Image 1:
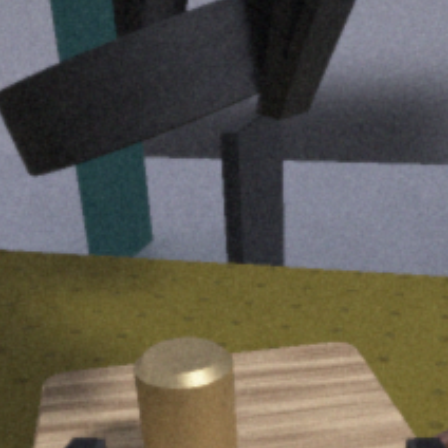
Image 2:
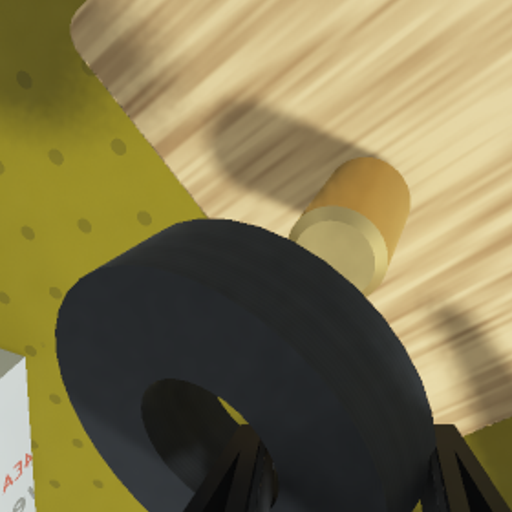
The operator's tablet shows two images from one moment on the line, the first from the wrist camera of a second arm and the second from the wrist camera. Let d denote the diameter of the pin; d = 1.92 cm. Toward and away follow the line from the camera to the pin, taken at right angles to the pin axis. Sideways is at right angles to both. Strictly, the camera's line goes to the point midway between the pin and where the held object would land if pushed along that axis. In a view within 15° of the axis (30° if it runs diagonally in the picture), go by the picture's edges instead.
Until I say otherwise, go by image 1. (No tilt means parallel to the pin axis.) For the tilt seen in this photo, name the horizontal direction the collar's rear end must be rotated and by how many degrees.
Right, 17.0°
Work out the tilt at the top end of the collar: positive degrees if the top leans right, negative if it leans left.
-17.0°
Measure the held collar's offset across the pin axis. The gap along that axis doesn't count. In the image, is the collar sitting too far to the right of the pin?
Yes
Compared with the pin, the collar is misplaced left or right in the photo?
Right
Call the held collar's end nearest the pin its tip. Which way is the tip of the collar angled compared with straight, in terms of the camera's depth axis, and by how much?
Toward the camera, 6.3°
